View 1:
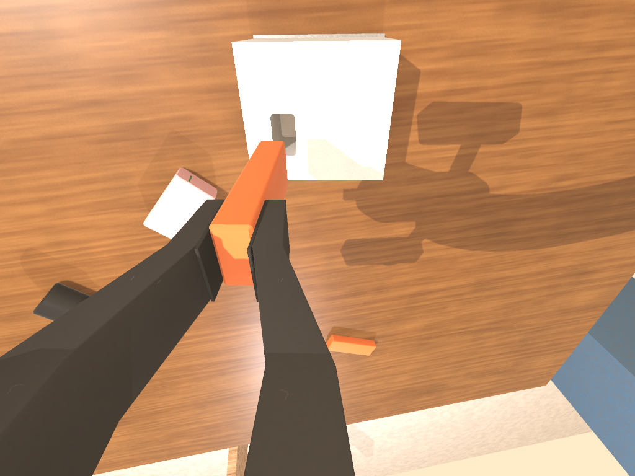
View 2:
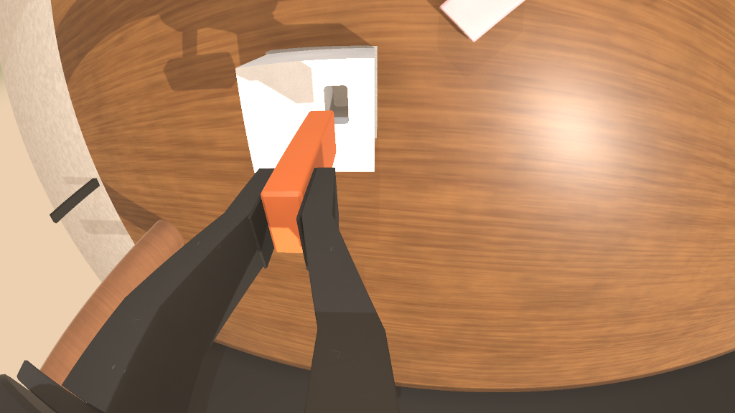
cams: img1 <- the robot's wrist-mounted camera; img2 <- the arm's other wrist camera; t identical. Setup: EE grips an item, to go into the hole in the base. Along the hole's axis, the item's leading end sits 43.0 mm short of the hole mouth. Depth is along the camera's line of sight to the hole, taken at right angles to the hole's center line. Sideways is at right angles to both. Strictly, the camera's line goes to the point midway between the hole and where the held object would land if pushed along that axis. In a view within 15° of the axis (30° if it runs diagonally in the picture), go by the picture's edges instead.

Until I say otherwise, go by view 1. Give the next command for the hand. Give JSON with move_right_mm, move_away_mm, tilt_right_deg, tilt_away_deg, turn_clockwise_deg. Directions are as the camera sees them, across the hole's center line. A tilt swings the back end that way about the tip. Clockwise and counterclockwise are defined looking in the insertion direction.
{"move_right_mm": -0.8, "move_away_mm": 0.4, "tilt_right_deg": 0, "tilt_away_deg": 0, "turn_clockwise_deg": 0}
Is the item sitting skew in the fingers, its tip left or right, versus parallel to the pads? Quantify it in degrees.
0.3° right
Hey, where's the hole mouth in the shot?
x=283, y=135
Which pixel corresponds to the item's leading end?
x=274, y=164
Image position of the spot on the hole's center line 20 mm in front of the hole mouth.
x=279, y=147
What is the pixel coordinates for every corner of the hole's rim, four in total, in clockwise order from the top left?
x=269, y=113, x=294, y=113, x=296, y=155, x=274, y=155
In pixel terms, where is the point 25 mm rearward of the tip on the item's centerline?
x=264, y=189
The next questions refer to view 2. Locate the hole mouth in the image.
x=336, y=105
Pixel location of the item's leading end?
x=323, y=132
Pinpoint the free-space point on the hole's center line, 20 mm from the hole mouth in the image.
x=331, y=116
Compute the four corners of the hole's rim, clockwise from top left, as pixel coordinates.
x=323, y=86, x=347, y=85, x=348, y=123, x=326, y=124
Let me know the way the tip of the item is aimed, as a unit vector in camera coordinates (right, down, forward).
[0.02, -0.58, 0.81]
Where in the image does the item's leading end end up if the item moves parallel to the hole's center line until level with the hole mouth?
x=334, y=105
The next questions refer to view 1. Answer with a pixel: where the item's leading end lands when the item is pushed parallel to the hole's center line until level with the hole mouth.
x=285, y=135
